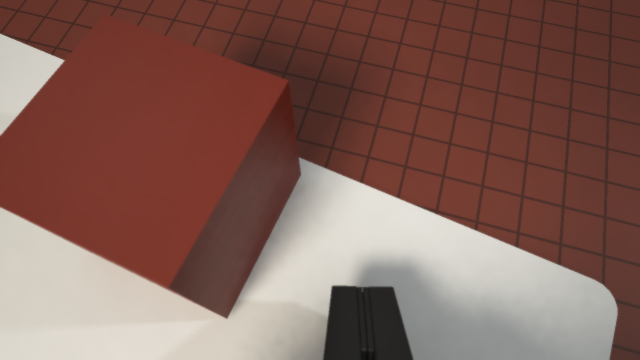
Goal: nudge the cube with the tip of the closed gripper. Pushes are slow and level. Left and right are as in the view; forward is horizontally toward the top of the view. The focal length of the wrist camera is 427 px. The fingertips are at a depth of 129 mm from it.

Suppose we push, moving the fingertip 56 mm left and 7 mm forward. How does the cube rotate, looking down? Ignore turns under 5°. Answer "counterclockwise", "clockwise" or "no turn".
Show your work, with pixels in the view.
The push goes from (361, 305) to (178, 283).
In the view, it goes mostly left.
The center of mass is at (170, 178). Projected to the push's height, it's at (186, 197).
The push's line passes below the center of mass.
Pushing left, below the center of mass, turns it clockwise.
Answer: clockwise

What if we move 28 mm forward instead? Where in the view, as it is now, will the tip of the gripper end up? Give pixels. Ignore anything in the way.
(358, 218)

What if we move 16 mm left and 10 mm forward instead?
(307, 271)
